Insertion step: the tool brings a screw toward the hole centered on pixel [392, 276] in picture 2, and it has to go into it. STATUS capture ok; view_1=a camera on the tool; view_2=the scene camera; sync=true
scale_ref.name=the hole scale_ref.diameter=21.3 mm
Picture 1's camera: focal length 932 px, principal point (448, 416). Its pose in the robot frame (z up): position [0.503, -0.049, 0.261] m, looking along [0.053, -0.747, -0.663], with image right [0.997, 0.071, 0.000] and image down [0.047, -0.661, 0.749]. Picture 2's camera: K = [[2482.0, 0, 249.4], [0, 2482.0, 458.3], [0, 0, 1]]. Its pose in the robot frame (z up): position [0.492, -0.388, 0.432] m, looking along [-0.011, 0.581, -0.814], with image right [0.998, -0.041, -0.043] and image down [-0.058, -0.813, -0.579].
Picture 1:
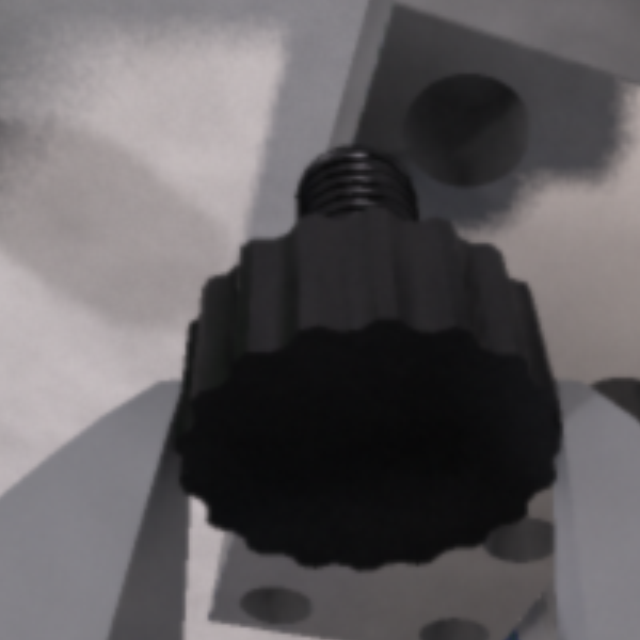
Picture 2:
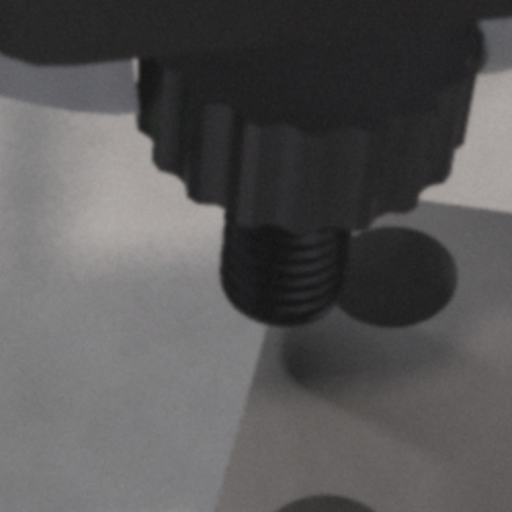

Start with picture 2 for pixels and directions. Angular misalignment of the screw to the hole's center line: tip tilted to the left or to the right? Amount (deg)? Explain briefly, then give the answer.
Tip at (281, 282)
50 mm back along its center line: (307, 49)
If it were straight, that would be at (270, 55)
The difference has a component of 37.8 px to the right
At about 7.14 px/mm, that's 37.8 / 7.14 = 5.3 mm
Its back end leans asin(5.3 / 50) = 6° that way, so its tip points to the left
So: 6° left
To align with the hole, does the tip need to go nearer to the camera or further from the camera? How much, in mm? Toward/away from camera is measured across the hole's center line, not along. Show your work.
Picture 2: tip at (281, 282), hole at (392, 276)
Picture 1: tip at (356, 195), hole at (467, 133)
Let g be the gap along the axis, d the offset away from picture 2's camera, and s the offset to the right in picture 2
s ≈ -17.5 mm
In picture 2 it looks -1.0 mm out along the axis: 0.64 g + 0.77 d + 0.03 s = -1.0
In picture 1 it looks 9.1 mm out along the axis: 0.52 g - 0.84 d + 0.13 s = 9.1
Solving: g = 8.9 mm, d = -8.0 mm
So: 8.0 mm further
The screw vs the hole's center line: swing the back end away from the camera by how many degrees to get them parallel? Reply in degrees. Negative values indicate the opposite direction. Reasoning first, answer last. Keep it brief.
If it were straight, the screw would be seen about 40° from end-on
It's seen about 41° from end-on
Its back end leans 41 - 40 = 1° further from the camera, so its tip points nearer to the camera
So: -1
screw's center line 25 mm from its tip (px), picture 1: (363, 293)
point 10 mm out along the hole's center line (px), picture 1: (468, 167)
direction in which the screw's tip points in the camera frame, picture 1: [-0.11, -0.74, 0.67]
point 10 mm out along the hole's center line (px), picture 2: (392, 235)
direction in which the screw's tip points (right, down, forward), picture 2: [-0.06, 0.60, 0.80]
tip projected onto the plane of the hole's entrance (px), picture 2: (283, 318)
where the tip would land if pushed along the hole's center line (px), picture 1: (359, 164)
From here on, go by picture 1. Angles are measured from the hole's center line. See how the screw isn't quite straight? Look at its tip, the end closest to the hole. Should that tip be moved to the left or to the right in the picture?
Right
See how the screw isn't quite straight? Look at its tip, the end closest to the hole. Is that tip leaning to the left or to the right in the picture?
Left
